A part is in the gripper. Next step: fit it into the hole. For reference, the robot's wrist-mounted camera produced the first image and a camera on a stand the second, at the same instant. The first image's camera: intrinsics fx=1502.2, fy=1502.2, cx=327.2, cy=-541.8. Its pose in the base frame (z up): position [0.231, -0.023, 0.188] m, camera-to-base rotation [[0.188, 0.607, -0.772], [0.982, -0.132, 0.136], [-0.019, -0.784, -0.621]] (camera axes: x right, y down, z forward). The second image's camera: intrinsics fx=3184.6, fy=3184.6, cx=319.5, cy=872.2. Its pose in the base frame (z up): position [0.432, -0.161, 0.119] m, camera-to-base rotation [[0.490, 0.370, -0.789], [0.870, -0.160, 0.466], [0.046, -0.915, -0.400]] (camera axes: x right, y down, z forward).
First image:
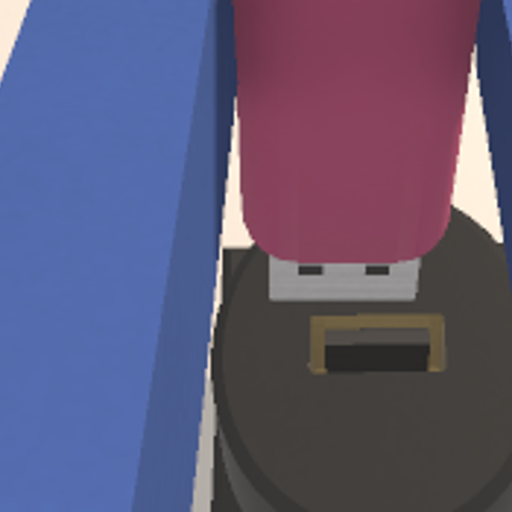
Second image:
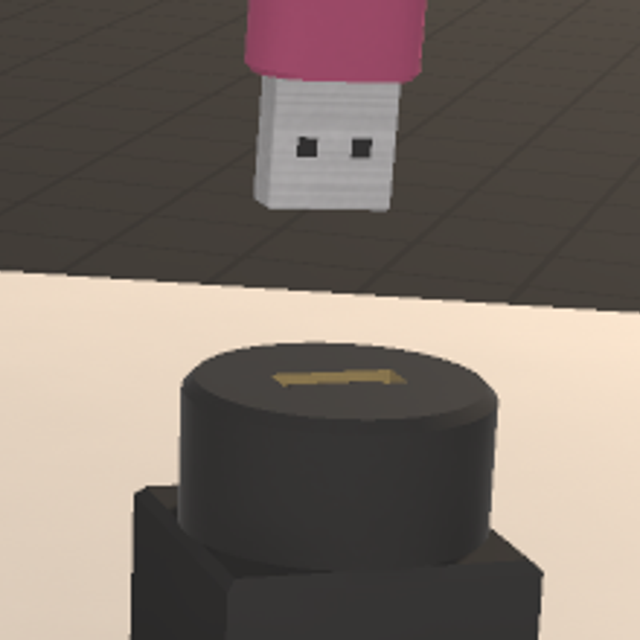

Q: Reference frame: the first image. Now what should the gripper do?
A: Tilt the part's top 2 degrees to the left, pivoting on its tip. Shift the part 3.0 mm to the right and 1.1 mm away from the viewer. Then slide it straight in.
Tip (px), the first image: (342, 272)
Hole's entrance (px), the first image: (377, 343)
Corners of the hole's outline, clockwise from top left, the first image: (309, 316), (443, 313), (446, 370), (309, 373)
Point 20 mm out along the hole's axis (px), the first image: (377, 241)
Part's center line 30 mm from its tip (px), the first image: (351, 81)
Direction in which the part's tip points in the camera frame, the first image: [-0.02, 0.78, 0.62]
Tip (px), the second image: (321, 205)
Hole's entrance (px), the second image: (339, 378)
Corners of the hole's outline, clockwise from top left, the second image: (270, 374), (390, 369), (408, 382), (286, 387)
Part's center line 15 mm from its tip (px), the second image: (334, 40)
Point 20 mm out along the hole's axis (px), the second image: (349, 168)
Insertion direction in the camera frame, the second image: [-0.05, 0.92, 0.40]
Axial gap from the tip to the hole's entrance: 16.9 mm
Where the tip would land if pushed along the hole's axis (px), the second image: (313, 382)
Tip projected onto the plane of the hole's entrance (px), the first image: (344, 356)
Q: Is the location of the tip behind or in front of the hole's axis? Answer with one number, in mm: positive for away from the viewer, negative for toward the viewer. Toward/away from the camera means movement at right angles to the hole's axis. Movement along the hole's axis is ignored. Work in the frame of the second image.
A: -2.0
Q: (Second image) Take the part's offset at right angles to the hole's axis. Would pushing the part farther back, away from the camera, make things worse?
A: No
